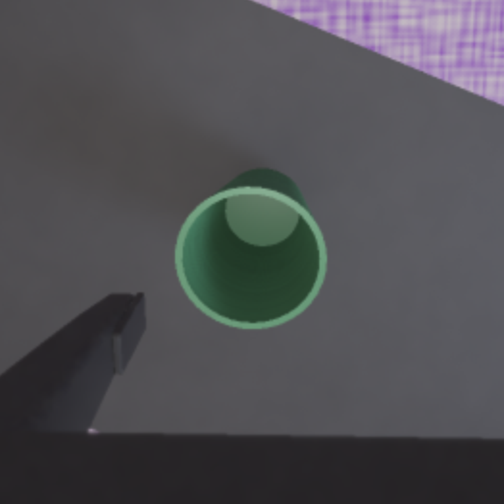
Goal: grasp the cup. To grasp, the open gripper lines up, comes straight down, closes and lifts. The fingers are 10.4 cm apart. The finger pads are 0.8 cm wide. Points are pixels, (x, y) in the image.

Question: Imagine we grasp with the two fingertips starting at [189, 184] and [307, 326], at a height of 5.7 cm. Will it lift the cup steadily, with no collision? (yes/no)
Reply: yes
